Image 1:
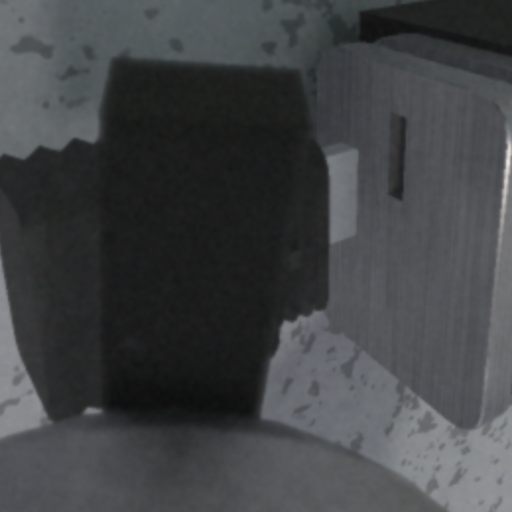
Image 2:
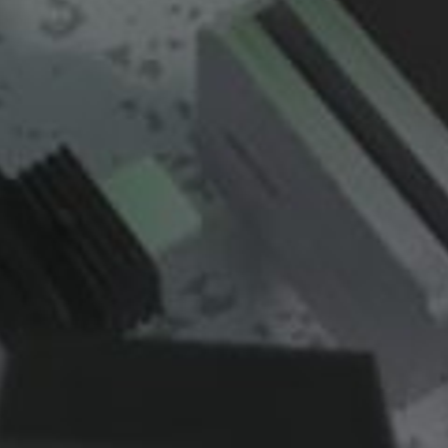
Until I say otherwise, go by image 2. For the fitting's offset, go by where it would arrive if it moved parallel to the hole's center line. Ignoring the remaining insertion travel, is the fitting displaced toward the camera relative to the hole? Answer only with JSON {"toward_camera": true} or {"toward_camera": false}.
{"toward_camera": true}

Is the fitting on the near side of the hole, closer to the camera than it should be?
Yes

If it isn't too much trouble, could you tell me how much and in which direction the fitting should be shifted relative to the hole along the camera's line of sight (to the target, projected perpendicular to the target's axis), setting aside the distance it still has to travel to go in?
6 mm away from the camera

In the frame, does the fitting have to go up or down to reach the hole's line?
It has to go down in the frame.

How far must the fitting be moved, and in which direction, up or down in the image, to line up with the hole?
3 mm down

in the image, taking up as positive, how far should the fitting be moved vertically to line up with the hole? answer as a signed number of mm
-3 mm
